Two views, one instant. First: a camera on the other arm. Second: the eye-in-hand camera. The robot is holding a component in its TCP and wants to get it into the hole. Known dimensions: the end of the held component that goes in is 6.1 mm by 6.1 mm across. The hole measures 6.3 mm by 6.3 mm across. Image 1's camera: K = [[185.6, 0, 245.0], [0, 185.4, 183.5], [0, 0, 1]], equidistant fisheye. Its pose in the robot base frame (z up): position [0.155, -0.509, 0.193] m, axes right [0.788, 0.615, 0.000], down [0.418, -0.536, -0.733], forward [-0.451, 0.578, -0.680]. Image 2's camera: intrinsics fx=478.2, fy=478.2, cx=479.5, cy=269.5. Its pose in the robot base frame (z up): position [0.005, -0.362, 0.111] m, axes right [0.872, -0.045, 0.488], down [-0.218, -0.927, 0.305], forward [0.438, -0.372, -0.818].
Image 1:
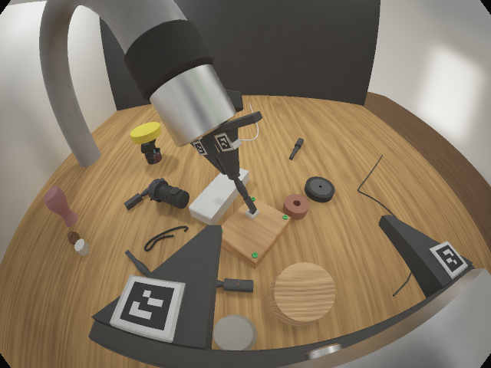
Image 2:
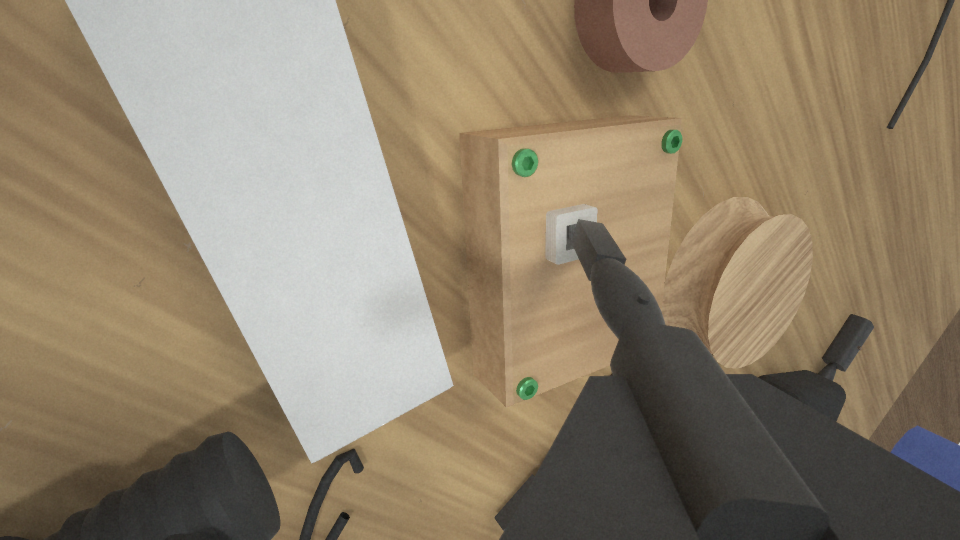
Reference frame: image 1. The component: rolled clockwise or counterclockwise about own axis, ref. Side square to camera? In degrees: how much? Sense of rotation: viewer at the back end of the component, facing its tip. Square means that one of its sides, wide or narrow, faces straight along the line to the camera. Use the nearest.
Hard to tell from this view: somewhere between 5.0° clockwise and 52.0° counterclockwise. A closer look or another angle would help.
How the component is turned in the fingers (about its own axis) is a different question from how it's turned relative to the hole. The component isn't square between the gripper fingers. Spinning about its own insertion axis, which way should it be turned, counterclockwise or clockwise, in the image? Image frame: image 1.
counterclockwise
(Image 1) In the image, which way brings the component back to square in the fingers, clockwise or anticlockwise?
anticlockwise
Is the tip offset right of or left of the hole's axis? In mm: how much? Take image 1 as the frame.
1.8 mm right
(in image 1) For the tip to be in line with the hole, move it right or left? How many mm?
1.8 mm left
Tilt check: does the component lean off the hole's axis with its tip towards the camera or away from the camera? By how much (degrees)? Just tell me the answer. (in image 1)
12.5° towards
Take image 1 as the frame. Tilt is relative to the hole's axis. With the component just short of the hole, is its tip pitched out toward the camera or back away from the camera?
Out toward the camera
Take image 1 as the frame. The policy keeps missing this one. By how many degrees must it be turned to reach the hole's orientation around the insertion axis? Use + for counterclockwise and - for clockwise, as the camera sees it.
12.1°
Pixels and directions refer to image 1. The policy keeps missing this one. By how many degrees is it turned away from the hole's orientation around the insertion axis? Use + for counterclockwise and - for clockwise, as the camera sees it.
-12.1°
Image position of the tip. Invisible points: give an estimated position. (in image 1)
(253, 210)
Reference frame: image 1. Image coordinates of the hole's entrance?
(252, 211)
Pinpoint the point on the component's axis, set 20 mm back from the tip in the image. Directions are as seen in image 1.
(246, 197)
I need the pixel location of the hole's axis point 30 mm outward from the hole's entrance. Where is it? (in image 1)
(253, 193)
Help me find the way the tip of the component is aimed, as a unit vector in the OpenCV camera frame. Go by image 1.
[0.43, 0.79, 0.43]
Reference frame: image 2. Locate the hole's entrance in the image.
(576, 235)
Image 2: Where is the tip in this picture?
(586, 232)
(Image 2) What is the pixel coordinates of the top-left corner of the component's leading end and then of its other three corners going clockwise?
(577, 218), (602, 222), (595, 245), (570, 241)
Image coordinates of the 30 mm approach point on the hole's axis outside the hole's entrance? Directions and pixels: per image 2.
(678, 274)
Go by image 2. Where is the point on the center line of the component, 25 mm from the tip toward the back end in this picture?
(614, 281)
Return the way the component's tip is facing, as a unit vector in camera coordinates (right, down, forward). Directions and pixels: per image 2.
[-0.01, -0.45, 0.89]
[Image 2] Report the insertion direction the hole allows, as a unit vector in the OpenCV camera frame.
[-0.49, -0.30, 0.82]
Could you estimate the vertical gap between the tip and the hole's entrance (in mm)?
1.9
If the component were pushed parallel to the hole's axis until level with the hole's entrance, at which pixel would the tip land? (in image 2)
(581, 230)
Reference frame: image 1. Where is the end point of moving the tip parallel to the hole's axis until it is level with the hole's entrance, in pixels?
(253, 211)
